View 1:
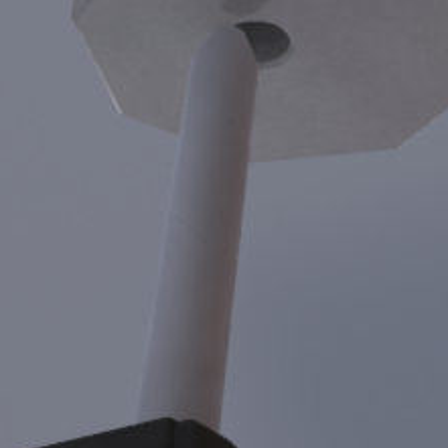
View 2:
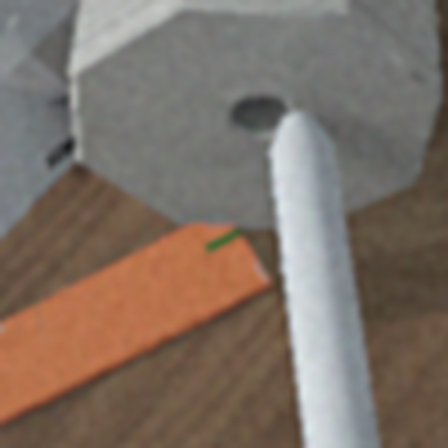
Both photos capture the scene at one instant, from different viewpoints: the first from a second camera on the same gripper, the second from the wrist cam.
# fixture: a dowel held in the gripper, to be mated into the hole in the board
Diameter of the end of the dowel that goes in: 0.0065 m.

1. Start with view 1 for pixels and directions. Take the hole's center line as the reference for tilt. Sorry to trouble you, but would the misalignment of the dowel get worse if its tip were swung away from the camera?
Yes

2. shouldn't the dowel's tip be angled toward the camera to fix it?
yes

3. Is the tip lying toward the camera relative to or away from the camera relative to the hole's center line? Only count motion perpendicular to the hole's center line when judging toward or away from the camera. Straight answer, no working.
Toward

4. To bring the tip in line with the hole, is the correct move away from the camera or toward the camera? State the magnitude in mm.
Away, 3.4 mm

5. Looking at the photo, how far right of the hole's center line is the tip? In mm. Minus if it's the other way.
-2.7

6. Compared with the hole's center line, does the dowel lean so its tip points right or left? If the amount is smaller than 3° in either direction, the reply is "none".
Right

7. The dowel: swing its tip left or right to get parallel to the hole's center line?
Left
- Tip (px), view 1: [228, 38]
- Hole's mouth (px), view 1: [256, 45]
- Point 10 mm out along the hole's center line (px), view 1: [254, 129]
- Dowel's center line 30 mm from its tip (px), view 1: [193, 302]
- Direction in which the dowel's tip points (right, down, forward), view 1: [0.14, -0.65, 0.74]
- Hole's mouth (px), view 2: [261, 117]
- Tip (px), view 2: [298, 122]
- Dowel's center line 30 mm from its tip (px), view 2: [332, 369]
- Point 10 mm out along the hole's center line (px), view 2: [258, 193]
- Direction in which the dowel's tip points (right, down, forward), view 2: [-0.13, -0.73, 0.67]
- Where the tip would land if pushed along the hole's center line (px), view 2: [298, 109]
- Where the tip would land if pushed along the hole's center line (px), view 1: [229, 23]
